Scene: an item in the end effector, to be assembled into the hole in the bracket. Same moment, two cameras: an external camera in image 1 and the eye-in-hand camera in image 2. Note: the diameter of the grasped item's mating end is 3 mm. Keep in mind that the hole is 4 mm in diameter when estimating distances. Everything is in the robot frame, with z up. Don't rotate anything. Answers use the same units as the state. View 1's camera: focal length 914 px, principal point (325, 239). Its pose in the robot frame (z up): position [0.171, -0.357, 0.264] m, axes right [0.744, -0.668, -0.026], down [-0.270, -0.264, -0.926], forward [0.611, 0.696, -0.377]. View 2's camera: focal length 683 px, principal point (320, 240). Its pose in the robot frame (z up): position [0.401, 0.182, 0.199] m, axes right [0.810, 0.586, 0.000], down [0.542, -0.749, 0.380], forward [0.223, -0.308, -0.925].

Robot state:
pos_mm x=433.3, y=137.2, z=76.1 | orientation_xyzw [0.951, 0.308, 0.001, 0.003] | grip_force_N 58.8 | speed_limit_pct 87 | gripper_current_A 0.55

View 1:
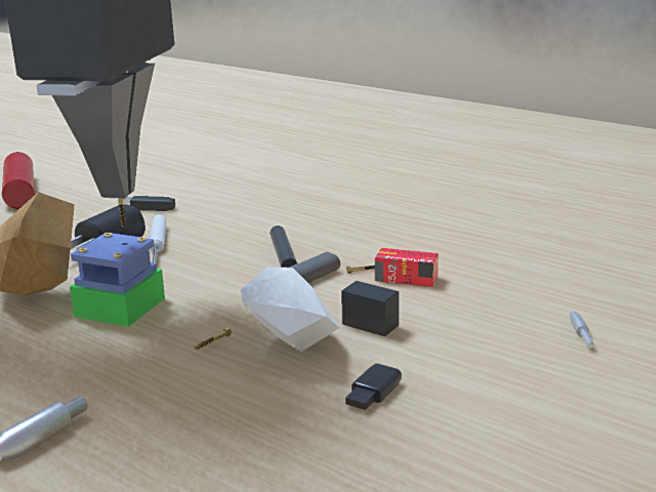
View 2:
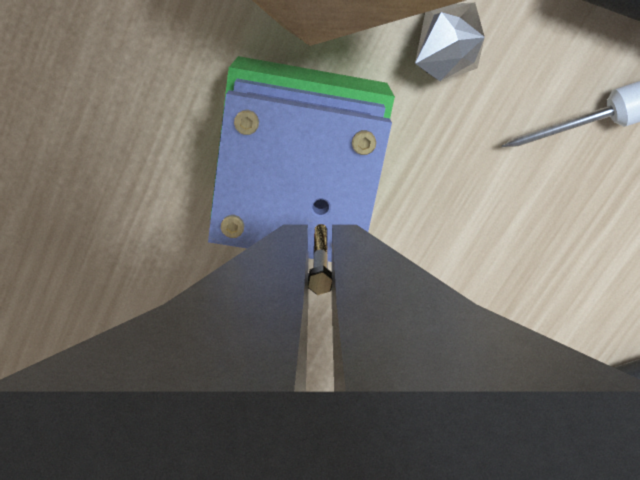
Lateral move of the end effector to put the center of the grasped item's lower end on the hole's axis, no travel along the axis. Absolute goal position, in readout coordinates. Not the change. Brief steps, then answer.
Now at x=433.3, y=137.2, z=76.1
Move by x=-0.4, y=0.5, z=0.0
x: 433.3 - 0.4 = 432.9
y: 137.2 + 0.5 = 137.7
z: 76.1 + 0.0 = 76.1
Answer: x=432.9, y=137.7, z=76.1
